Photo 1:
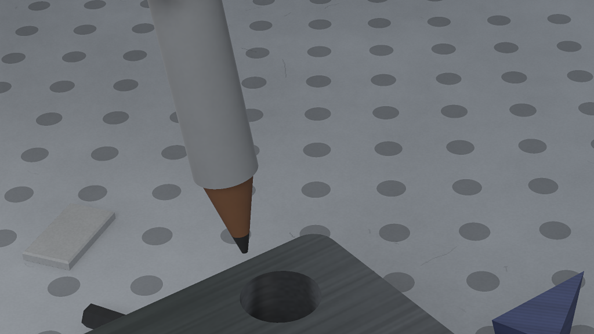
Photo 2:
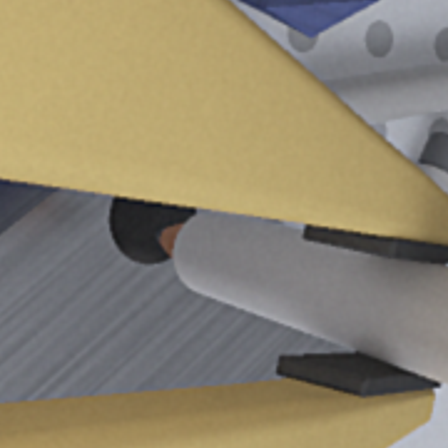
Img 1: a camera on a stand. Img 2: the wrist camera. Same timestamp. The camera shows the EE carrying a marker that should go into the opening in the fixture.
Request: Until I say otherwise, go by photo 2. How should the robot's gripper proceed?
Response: Swing the marker's tail end 8 deg to the far side, pivoting on its leading end. Shift the marker 3 mm toward the top of the picture and 6 mm to the far side. Then guide it straight in.
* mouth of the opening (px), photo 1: (280, 296)
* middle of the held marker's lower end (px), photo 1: (244, 251)
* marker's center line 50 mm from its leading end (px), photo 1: (193, 37)
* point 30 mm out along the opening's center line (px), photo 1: (274, 180)
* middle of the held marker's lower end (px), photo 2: (159, 235)
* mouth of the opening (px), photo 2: (154, 215)
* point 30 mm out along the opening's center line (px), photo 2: (254, 242)
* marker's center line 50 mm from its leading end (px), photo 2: (312, 282)
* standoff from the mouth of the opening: 13 mm
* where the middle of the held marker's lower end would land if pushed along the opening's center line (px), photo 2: (118, 223)
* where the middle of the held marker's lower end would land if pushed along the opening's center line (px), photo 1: (248, 299)
